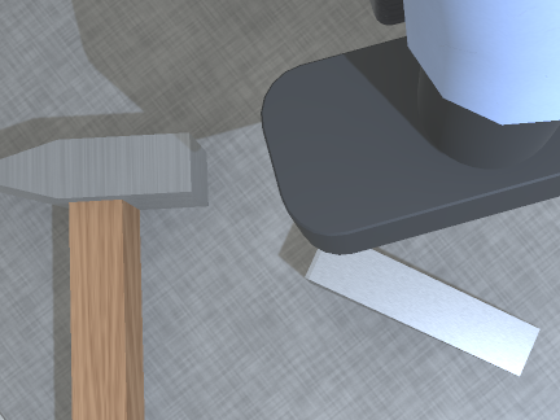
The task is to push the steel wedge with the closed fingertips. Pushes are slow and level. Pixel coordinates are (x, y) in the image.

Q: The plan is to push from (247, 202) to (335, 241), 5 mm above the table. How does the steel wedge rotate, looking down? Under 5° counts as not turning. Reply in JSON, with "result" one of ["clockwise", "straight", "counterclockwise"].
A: {"result": "straight"}
